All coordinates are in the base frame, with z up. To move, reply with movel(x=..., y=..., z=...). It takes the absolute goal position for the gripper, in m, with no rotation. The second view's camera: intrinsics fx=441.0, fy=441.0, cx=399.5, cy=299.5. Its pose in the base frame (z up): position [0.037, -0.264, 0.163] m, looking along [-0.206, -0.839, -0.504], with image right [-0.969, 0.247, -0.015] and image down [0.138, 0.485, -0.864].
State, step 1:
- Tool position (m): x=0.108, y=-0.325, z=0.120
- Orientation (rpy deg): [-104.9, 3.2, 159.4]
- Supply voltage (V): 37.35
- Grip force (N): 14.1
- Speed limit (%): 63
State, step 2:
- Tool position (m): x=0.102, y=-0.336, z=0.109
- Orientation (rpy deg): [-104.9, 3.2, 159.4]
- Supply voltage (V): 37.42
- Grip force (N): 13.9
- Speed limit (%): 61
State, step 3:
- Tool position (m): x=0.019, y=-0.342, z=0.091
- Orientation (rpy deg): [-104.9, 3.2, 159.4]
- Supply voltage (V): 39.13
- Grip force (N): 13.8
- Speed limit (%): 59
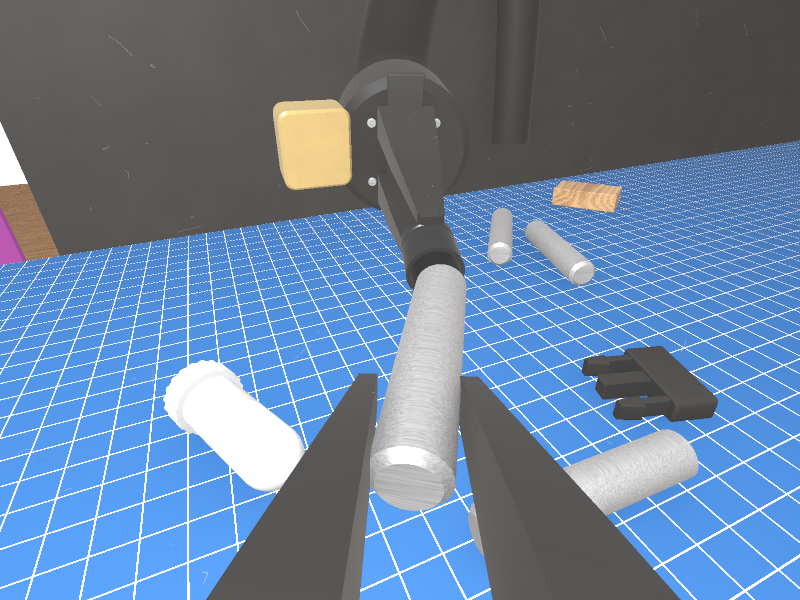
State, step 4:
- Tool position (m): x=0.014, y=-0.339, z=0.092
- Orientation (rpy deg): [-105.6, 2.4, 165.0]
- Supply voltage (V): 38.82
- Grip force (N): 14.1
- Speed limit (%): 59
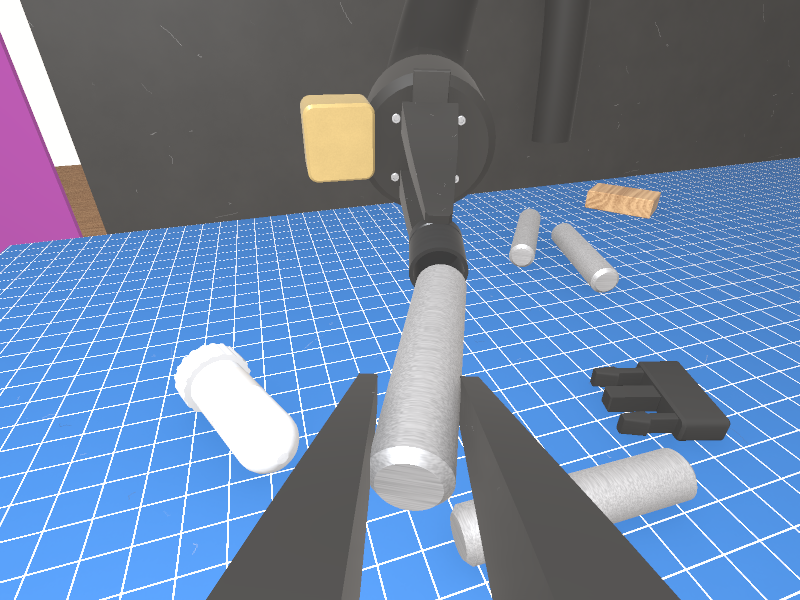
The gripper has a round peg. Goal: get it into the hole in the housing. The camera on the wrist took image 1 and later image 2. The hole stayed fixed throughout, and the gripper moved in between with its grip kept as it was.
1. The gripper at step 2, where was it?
x=0.102, y=-0.336, z=0.109

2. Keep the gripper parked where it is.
movel(x=0.014, y=-0.339, z=0.092)

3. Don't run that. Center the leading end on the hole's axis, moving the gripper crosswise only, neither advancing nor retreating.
movel(x=0.014, y=-0.339, z=0.089)
